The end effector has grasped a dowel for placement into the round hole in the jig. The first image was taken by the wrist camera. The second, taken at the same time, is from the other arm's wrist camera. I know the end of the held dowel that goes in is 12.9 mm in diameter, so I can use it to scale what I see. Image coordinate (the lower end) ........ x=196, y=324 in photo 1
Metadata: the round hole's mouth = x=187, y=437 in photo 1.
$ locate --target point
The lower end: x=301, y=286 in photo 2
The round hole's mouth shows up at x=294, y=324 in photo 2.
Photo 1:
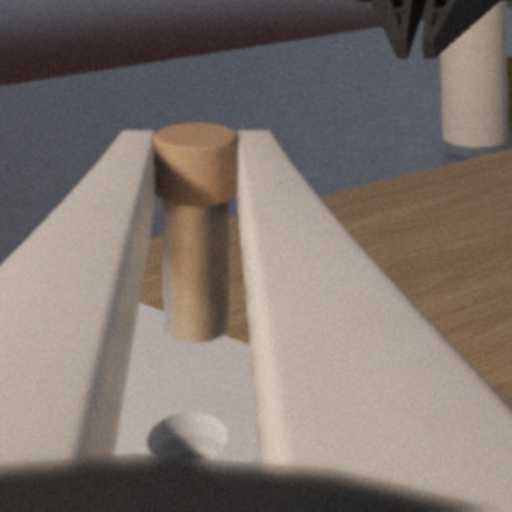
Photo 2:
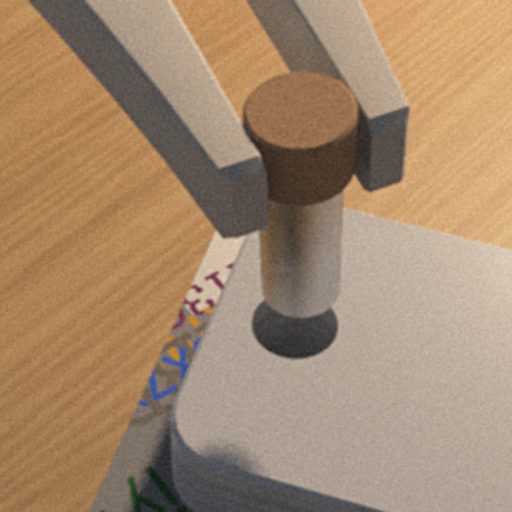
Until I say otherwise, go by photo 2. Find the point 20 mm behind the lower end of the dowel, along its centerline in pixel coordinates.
x=300, y=202

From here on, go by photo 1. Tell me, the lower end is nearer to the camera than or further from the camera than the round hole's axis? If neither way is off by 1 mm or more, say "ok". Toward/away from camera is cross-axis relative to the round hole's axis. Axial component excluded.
further

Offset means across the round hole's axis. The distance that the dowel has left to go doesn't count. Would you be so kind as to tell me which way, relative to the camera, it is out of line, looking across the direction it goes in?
Away from the camera

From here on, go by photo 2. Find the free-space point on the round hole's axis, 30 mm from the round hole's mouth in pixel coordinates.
x=305, y=206

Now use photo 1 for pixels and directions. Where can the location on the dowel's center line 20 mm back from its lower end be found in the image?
x=196, y=228

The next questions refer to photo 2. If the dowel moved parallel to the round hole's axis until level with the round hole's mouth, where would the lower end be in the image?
x=294, y=357

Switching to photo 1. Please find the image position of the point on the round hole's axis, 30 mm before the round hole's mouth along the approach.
x=175, y=291

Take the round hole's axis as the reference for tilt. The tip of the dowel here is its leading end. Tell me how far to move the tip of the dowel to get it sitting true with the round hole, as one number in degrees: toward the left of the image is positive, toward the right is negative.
-4°

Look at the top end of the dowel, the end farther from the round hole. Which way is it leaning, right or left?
Right

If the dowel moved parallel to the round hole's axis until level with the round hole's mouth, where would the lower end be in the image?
x=203, y=414

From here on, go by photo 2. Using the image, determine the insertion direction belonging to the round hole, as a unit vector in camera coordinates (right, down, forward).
[0.00, 0.54, 0.84]

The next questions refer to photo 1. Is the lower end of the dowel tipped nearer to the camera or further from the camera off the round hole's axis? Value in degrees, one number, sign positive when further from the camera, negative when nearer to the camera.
1

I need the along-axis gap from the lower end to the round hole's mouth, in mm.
19.3

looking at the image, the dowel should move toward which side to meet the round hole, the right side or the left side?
the left side

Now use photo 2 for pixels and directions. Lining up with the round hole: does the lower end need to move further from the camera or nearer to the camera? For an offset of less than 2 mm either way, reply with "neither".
further

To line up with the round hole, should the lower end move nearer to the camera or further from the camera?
further

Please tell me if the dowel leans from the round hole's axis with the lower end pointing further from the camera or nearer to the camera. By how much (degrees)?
1° further
